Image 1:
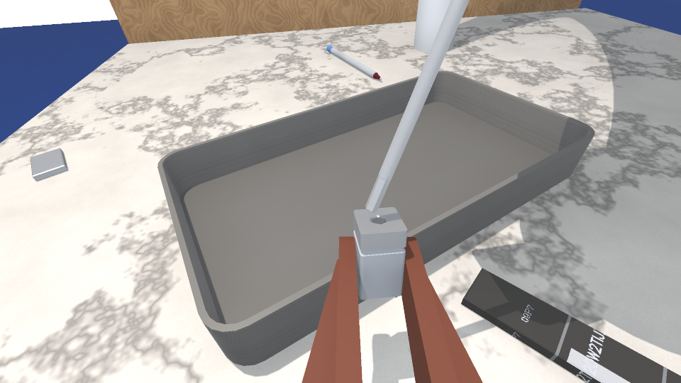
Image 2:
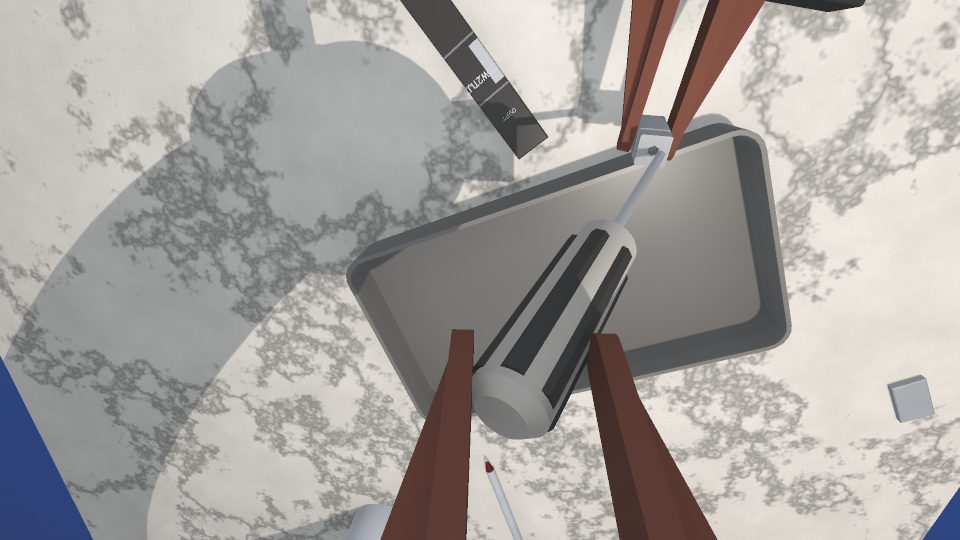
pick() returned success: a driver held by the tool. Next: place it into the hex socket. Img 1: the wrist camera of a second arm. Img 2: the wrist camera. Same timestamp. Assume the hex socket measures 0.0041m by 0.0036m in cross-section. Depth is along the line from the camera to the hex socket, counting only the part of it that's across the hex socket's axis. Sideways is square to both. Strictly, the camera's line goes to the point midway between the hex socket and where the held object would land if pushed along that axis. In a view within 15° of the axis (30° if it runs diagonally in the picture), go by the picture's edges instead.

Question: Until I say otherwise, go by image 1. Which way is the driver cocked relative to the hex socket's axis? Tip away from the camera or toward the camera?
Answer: Toward

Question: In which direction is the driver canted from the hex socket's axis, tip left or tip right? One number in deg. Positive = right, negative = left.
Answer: -20

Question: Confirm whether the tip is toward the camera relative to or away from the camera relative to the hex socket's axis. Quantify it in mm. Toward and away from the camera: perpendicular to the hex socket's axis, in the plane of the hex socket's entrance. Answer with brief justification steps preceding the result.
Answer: Image 1: tip at [370, 209], hex socket at [379, 219]
Image 2: tip at [660, 154], hex socket at [653, 151]
Let g be the gap along the axis, d the offset away from image 1's camera, and s the offset to the right in image 1
s ≈ -2.3 mm
In image 1 it looks 2.6 mm out along the axis: 0.86 g + 0.51 d + 0.01 s = 2.6
In image 2 it looks 2.4 mm across the axis (right is positive): -0.66 d - 0.75 s = 2.4
Solving: g = 3.7 mm, d = -1.0 mm
Answer: Toward, 1.0 mm
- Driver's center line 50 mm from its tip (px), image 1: [456, 8]
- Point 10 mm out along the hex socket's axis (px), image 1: [380, 187]
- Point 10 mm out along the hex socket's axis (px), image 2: [656, 162]
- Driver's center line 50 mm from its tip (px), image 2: [625, 212]
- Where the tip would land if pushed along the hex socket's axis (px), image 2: [659, 150]
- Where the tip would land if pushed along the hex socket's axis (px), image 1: [370, 221]

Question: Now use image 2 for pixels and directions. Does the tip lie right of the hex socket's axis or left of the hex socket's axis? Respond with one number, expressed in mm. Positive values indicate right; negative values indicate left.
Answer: 2.4

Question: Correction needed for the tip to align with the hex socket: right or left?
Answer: Left
